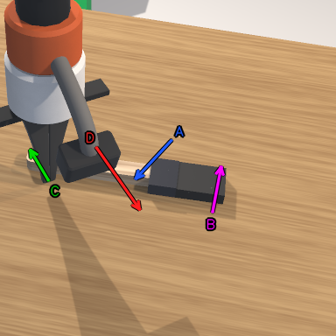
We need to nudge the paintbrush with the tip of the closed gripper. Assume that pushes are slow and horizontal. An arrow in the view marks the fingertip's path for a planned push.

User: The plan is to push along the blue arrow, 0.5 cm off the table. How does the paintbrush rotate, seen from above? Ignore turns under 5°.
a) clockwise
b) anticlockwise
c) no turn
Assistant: c
